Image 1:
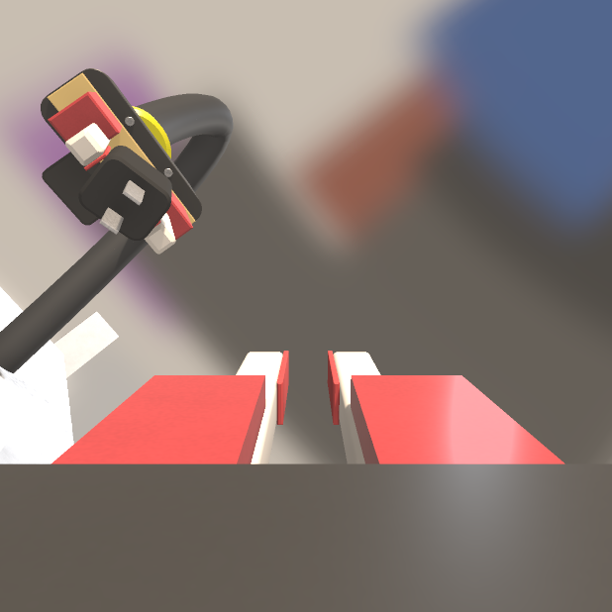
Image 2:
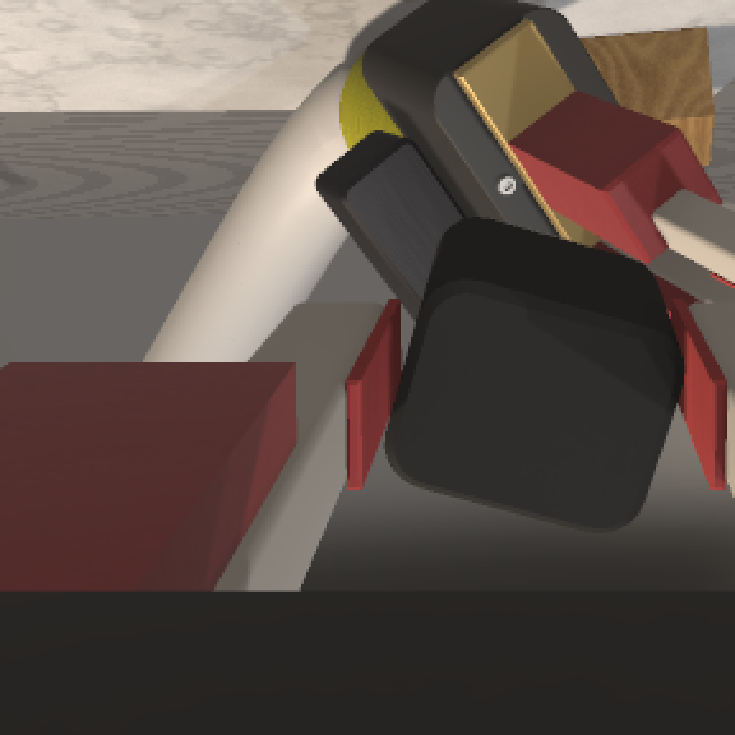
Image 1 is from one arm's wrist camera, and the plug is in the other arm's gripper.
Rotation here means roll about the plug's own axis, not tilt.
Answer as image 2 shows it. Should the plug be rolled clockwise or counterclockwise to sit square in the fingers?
counterclockwise
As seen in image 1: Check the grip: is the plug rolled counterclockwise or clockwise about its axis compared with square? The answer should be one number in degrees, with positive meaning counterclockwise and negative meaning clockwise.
+16
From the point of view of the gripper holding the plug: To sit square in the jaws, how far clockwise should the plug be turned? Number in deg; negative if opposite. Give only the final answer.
-16
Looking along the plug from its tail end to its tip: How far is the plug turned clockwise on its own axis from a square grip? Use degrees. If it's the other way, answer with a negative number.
+16
